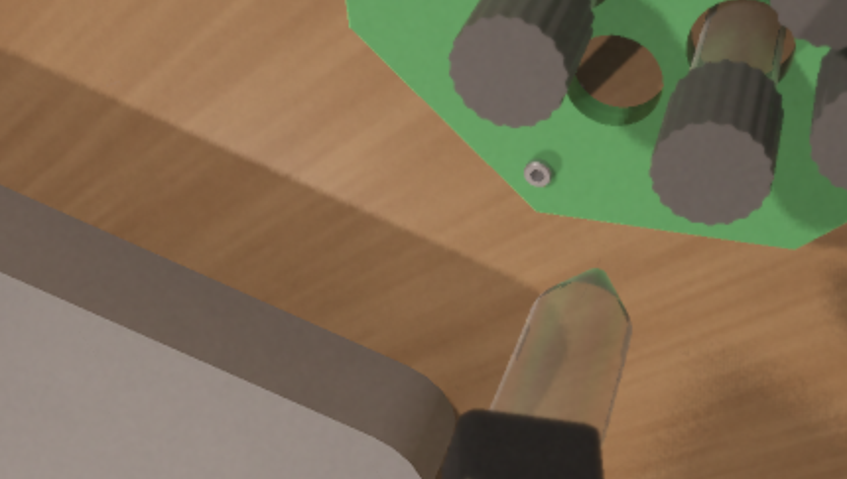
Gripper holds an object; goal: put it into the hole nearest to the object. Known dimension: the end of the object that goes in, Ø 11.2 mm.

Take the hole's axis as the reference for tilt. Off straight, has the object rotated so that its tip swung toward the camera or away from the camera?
Away from the camera
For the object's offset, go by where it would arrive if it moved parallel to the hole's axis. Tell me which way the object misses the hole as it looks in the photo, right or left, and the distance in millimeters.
Right, 6.5 millimeters
